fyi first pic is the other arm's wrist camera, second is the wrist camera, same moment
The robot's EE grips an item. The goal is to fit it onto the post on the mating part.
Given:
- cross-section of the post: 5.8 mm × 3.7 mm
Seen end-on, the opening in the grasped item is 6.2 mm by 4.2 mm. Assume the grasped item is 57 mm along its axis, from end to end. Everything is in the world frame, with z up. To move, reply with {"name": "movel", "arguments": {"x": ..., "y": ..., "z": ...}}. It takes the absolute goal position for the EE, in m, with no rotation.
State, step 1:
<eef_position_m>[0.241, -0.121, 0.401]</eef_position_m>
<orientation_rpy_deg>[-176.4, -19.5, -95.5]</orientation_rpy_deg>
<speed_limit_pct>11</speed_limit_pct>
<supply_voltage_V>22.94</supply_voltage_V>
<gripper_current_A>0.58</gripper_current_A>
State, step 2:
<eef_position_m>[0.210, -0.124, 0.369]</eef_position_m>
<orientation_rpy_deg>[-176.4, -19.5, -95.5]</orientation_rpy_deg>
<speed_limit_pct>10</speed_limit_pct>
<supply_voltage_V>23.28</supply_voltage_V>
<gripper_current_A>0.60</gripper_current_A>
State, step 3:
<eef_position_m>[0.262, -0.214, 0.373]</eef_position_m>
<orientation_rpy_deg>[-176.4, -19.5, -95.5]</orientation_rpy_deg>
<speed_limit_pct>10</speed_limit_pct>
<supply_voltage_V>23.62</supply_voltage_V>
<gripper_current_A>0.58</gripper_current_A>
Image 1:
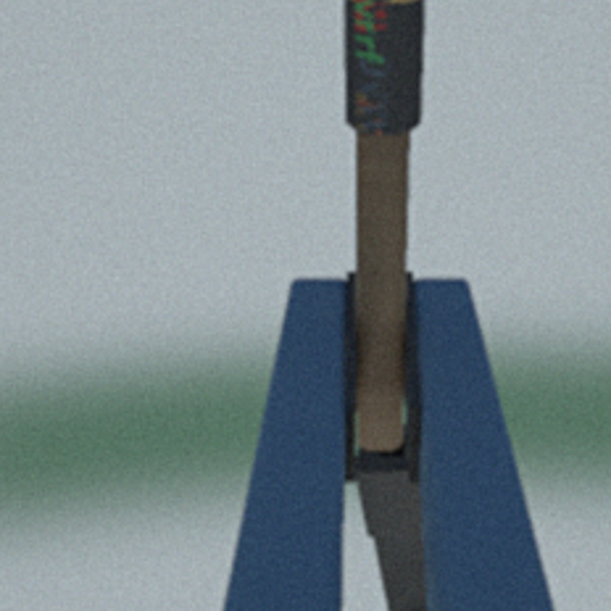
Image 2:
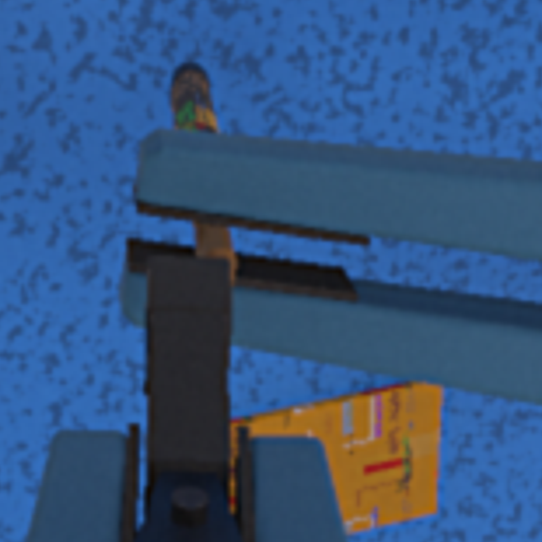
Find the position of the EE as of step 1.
[0.241, -0.121, 0.401]
